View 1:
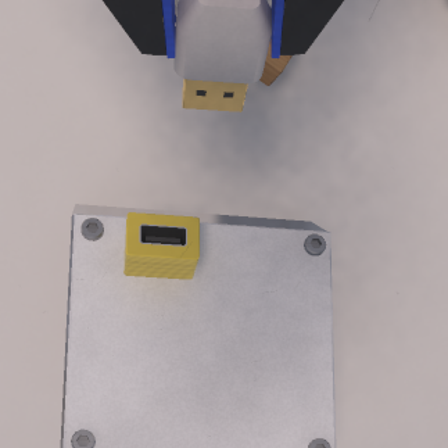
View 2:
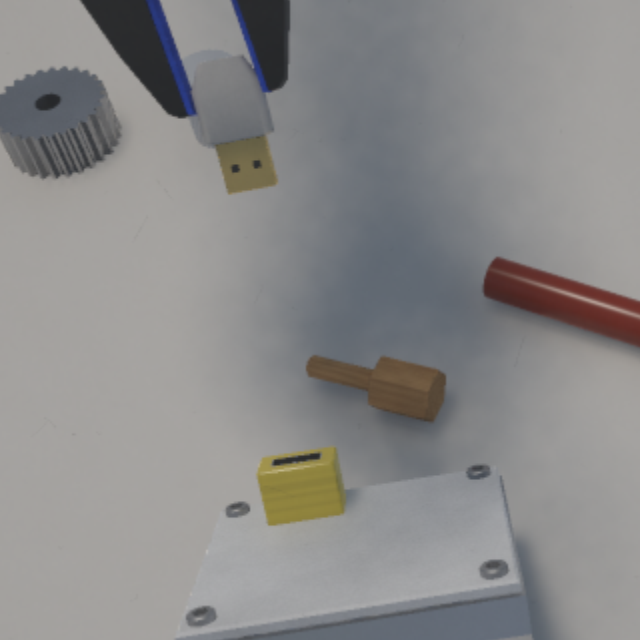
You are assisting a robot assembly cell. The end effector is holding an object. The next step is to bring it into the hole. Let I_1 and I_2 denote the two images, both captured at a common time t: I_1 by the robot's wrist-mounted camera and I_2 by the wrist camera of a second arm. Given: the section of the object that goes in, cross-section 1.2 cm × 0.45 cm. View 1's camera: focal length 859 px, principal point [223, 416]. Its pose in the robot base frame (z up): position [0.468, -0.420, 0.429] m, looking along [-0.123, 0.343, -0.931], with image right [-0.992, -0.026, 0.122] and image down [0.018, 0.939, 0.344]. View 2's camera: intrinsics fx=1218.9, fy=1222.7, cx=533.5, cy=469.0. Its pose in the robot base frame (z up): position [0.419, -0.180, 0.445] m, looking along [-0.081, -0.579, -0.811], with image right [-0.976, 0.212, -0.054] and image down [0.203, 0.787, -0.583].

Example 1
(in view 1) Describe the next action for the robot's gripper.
Swing the object's rear end 2.7 degrees right, pivoting on its tip. Shift the object 5 mm left and 3 mm away from the camera. Then slide it straight in.
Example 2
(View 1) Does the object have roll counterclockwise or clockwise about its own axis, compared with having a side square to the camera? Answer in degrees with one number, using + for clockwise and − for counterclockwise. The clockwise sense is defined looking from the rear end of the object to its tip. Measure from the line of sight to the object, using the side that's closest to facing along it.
-7.3
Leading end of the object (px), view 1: [212, 100]
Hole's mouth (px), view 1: [163, 235]
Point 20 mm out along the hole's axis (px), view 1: [169, 202]
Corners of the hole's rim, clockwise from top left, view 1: [140, 225], [186, 228], [185, 245], [140, 242]
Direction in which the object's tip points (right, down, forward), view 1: [-0.10, 0.23, 0.97]
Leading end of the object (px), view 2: [253, 188]
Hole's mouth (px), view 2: [296, 459]
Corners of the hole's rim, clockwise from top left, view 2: [274, 459], [320, 452], [319, 459], [272, 466]
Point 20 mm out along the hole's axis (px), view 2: [281, 388]
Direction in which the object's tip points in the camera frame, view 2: [0.18, 0.92, 0.36]
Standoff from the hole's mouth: 71 mm
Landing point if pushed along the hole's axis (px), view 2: [310, 462]
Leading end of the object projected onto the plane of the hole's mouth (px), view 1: [177, 249]
